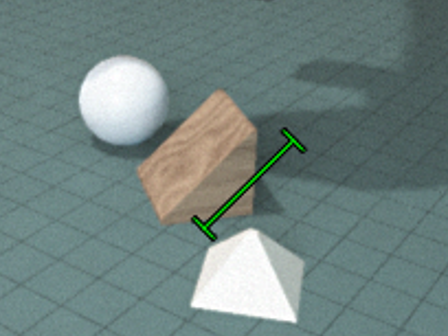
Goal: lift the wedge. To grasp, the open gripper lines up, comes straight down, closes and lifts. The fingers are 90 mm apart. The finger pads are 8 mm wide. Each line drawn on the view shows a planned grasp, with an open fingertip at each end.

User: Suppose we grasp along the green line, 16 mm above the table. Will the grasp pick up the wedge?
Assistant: No
